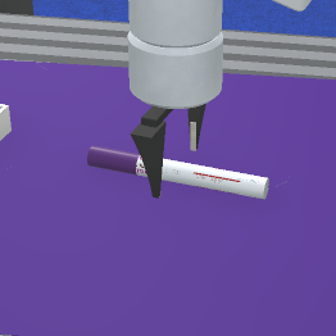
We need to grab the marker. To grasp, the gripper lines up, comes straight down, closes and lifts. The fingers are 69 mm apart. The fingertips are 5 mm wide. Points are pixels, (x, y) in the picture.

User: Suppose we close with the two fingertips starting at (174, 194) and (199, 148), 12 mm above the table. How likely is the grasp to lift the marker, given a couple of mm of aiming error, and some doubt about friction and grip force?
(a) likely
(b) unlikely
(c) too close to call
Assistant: c
